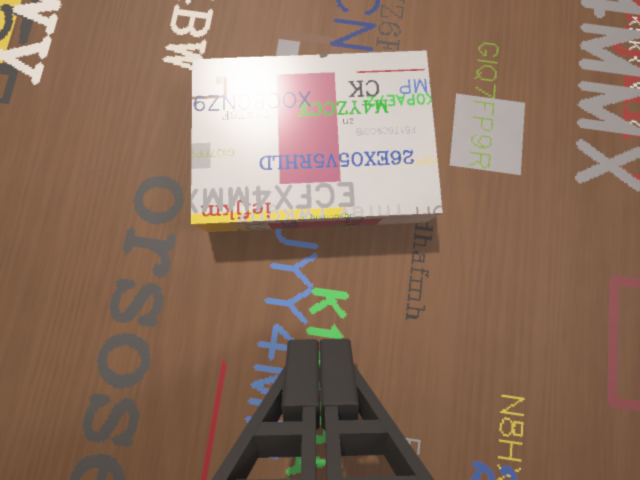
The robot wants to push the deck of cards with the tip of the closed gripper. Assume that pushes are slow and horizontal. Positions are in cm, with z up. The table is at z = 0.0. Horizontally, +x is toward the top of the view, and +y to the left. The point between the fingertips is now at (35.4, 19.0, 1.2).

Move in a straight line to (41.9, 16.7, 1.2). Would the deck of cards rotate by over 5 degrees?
Yes.
